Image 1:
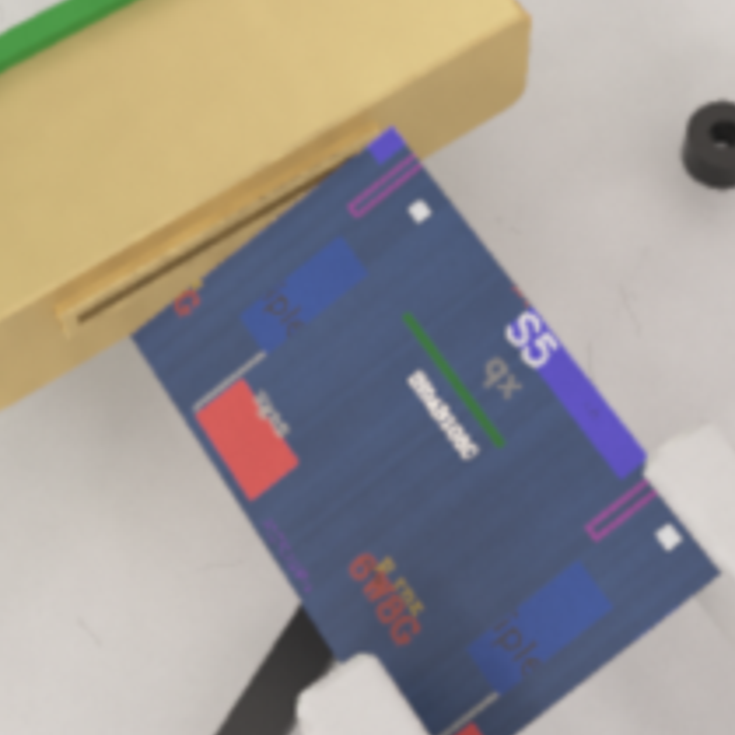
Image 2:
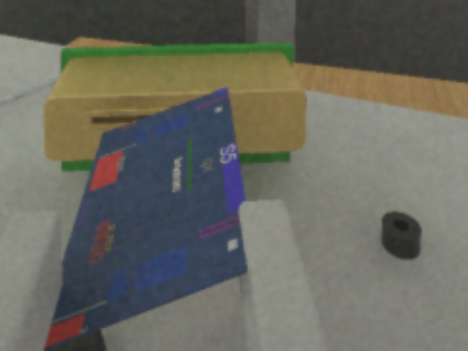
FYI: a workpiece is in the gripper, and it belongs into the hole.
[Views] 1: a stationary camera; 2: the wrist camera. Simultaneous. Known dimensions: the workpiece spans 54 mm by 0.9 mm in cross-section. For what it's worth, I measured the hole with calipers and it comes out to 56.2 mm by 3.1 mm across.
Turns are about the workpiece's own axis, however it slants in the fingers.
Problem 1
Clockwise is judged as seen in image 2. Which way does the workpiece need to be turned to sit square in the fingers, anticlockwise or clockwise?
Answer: Clockwise
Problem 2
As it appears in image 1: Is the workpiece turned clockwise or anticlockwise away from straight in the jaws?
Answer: Anticlockwise
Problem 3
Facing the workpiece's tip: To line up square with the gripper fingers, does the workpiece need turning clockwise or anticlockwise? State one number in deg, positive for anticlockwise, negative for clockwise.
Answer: 20
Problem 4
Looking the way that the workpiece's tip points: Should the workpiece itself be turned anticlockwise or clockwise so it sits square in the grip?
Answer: Clockwise
